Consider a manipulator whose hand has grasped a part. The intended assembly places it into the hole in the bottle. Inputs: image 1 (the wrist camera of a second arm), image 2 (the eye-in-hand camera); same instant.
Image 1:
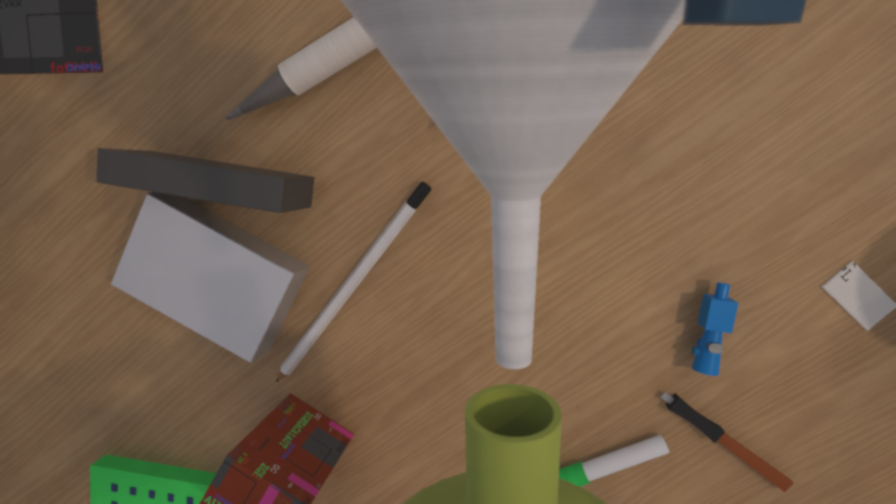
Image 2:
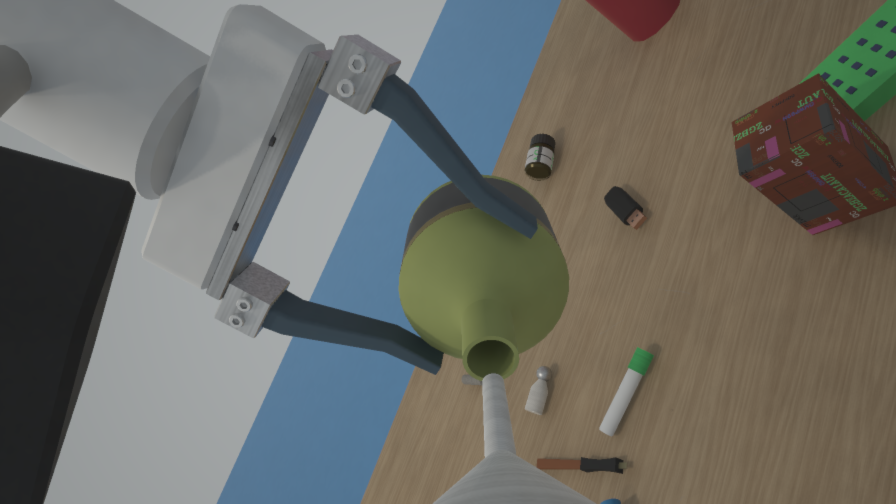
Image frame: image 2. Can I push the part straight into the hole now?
Yes. It's lined up and straight, so push it straight in.
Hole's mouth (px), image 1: (512, 410)
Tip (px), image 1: (513, 359)
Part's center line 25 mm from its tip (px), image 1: (515, 223)
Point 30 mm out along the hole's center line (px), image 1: (514, 256)
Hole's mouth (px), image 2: (490, 359)
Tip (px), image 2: (493, 382)
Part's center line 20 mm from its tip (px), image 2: (498, 432)
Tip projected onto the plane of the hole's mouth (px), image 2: (490, 359)
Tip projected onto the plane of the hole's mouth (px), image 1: (512, 410)
